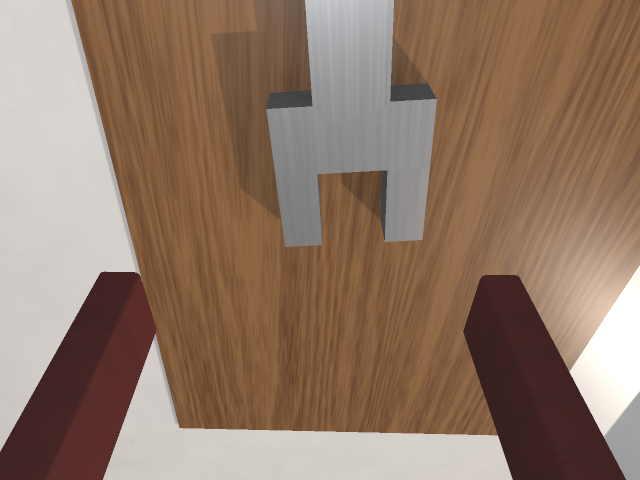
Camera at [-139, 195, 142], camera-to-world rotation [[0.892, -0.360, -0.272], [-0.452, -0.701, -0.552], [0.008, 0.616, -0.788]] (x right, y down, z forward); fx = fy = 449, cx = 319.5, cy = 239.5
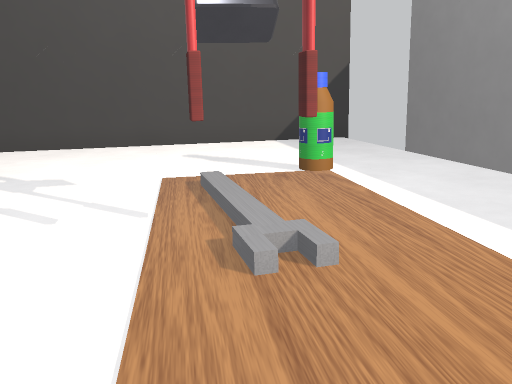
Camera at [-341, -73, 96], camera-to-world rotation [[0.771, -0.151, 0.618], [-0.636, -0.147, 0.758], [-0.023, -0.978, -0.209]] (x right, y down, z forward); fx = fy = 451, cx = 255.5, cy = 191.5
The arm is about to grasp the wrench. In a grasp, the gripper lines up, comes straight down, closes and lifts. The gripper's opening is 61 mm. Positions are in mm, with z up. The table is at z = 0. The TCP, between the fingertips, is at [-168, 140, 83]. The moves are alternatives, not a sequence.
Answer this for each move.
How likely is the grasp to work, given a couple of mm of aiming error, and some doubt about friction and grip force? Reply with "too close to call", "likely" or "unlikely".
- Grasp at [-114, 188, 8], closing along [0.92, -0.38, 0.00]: too close to call
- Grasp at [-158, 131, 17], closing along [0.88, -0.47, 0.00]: unlikely
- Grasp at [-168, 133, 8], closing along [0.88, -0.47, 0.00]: unlikely
